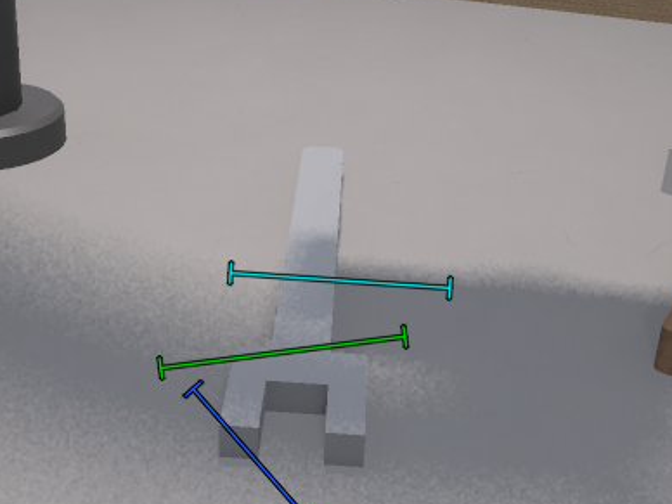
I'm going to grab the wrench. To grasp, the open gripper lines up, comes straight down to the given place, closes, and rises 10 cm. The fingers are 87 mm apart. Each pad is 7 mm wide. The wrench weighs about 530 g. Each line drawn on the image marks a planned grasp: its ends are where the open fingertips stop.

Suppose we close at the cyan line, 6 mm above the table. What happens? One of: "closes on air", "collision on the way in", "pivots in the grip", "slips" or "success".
success
